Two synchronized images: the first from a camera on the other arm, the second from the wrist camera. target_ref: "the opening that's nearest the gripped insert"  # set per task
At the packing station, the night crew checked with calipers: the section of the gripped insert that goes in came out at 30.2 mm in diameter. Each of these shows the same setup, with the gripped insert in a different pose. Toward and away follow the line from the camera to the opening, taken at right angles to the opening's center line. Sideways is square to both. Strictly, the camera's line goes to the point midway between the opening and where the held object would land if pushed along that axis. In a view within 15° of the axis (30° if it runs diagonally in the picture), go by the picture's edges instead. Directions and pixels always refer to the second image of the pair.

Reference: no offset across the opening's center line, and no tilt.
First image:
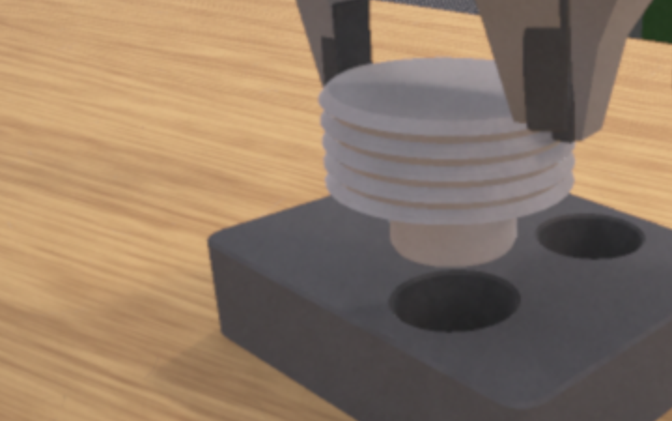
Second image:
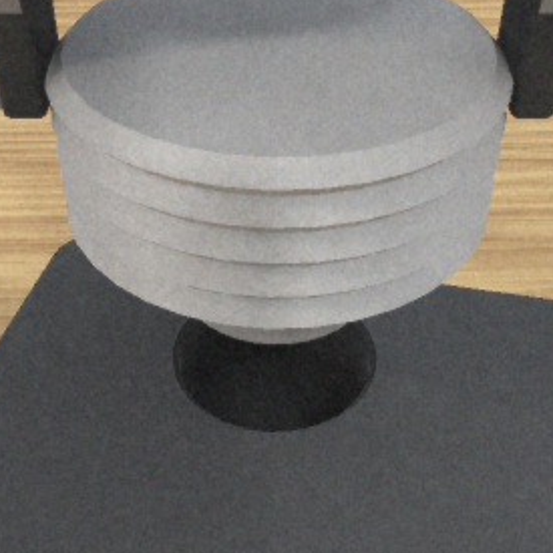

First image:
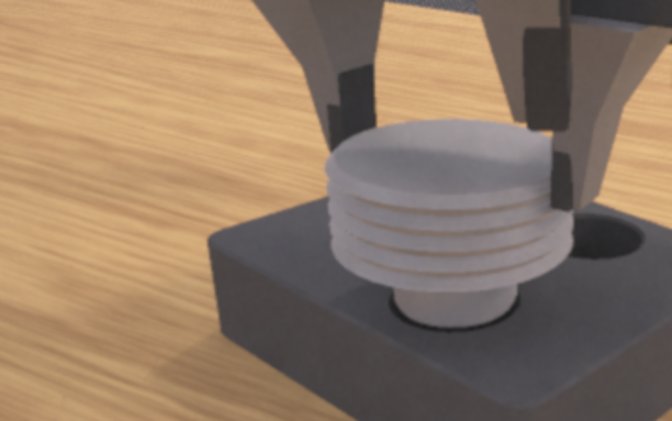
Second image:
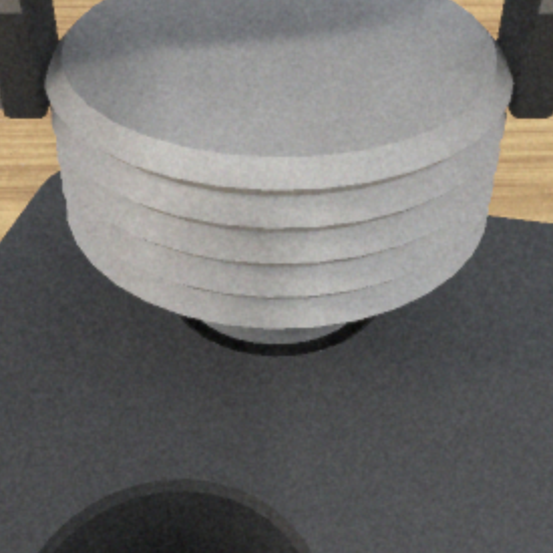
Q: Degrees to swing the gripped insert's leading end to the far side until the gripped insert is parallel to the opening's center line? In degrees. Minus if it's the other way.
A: 0

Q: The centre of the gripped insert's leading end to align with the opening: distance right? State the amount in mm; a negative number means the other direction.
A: 0.2

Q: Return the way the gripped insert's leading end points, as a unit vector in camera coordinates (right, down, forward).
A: [0.00, 0.78, 0.62]

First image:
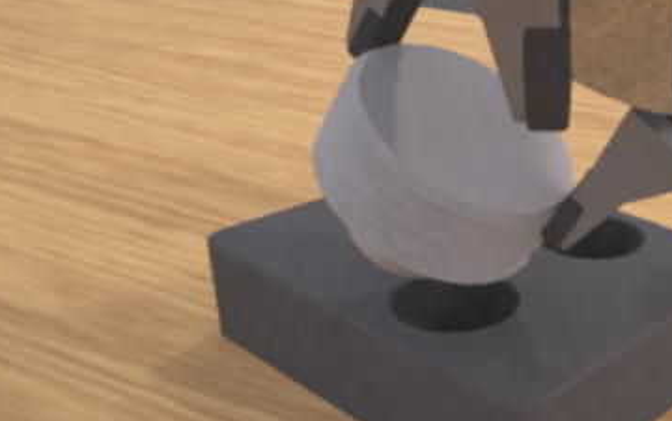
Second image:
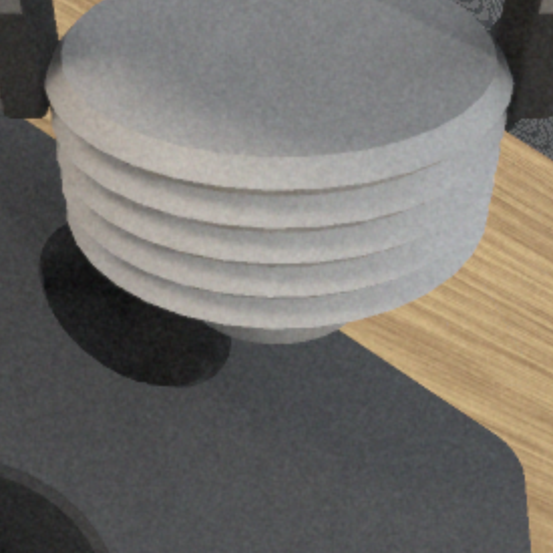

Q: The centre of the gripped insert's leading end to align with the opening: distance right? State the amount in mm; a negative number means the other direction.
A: -13.9

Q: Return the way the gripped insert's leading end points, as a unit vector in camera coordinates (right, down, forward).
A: [0.00, 0.78, 0.62]
